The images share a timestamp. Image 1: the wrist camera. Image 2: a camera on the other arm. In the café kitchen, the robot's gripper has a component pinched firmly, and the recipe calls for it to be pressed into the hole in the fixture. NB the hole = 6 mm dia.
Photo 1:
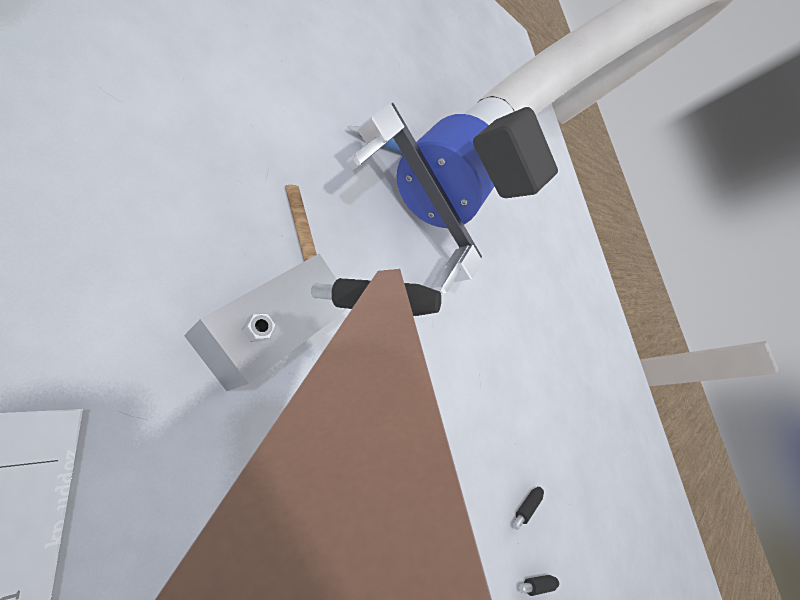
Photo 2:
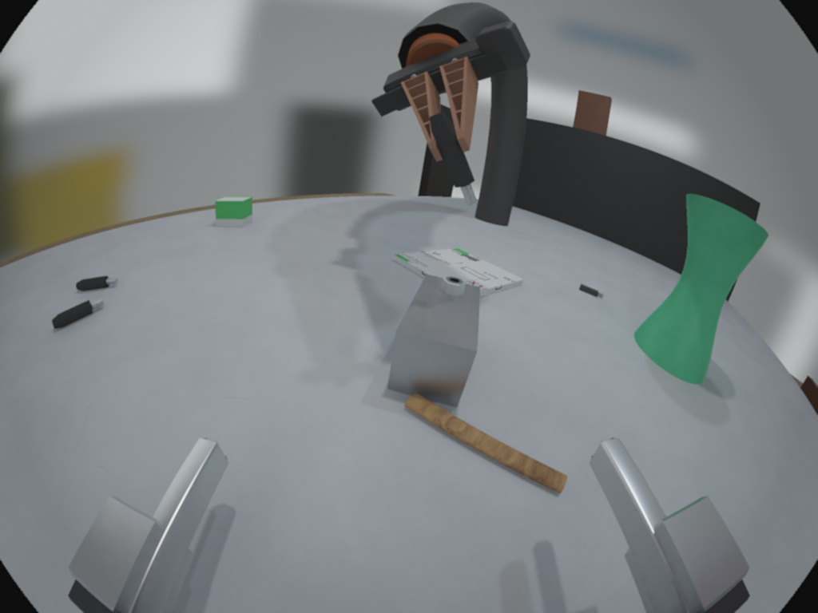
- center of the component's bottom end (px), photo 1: [313, 290]
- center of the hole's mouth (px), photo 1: [261, 325]
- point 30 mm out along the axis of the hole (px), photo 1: [290, 307]
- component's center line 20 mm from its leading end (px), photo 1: [362, 295]
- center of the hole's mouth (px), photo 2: [454, 280]
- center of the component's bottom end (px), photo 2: [472, 203]
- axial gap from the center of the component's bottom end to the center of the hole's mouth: 43.4 mm
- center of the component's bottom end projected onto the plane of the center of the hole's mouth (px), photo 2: [454, 283]
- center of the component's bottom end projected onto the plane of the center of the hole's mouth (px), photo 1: [269, 319]

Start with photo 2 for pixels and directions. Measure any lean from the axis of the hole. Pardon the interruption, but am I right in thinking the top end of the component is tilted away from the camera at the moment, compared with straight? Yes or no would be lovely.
No

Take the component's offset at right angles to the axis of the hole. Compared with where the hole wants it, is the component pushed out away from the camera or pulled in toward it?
Pulled in

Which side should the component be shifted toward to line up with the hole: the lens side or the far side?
the far side

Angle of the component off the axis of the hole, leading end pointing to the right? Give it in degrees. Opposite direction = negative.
30

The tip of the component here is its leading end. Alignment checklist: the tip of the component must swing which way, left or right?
left

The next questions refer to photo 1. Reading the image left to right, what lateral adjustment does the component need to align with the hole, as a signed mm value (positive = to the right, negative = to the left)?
-2.8 mm

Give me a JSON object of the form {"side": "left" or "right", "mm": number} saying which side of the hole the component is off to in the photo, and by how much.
{"side": "right", "mm": 2.8}

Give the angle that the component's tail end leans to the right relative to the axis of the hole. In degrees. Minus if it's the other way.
29
